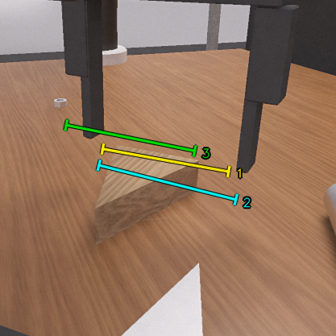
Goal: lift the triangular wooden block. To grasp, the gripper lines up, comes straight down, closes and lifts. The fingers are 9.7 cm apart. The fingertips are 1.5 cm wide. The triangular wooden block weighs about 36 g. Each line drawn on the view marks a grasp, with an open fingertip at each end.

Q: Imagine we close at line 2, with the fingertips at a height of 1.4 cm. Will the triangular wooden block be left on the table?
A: No.
